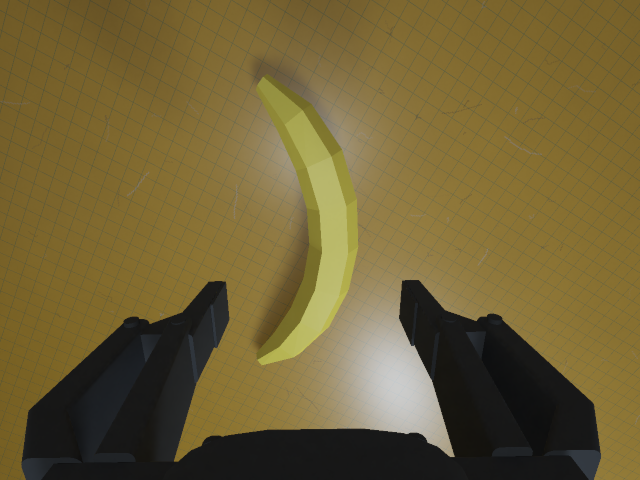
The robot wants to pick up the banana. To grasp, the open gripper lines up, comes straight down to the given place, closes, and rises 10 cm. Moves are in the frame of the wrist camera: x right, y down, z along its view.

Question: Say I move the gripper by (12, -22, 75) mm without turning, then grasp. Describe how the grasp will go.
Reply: It's held firmly, and lifts cleanly.

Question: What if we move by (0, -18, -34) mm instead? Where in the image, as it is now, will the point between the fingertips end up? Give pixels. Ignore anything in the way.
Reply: (312, 264)

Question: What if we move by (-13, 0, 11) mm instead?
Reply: (286, 296)

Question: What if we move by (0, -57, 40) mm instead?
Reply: (315, 183)
